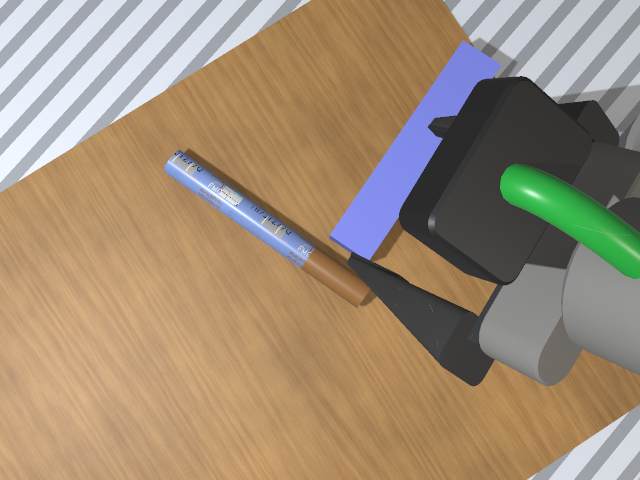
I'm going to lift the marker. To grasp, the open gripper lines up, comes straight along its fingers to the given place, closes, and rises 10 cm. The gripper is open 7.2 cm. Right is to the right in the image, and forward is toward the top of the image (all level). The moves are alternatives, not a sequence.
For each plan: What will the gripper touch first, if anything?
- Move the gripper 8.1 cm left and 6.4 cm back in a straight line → Nothing
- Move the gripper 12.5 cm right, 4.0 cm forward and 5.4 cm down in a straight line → The cup
